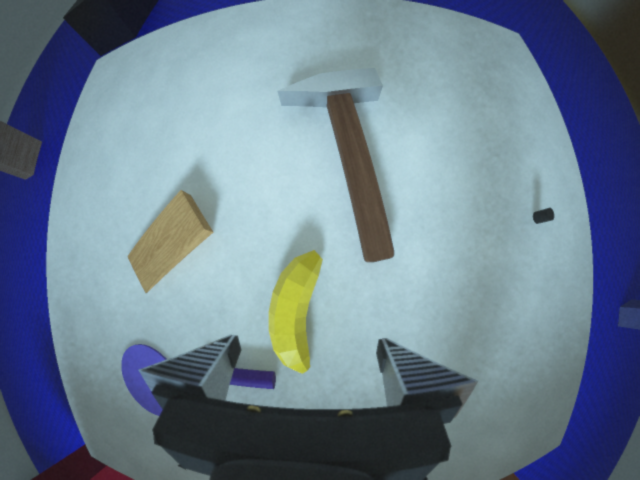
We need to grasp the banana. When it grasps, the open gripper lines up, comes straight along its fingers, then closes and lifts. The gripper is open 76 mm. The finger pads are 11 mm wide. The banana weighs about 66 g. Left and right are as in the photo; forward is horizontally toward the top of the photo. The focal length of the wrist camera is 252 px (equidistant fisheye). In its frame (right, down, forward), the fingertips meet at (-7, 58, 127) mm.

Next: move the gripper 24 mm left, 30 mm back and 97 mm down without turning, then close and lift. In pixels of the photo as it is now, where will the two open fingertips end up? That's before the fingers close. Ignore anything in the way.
(249, 341) and (329, 344)

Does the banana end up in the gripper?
Yes

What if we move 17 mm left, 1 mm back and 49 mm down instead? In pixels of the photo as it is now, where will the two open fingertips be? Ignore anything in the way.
(240, 323) and (341, 327)

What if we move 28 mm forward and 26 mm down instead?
(250, 289) and (369, 290)
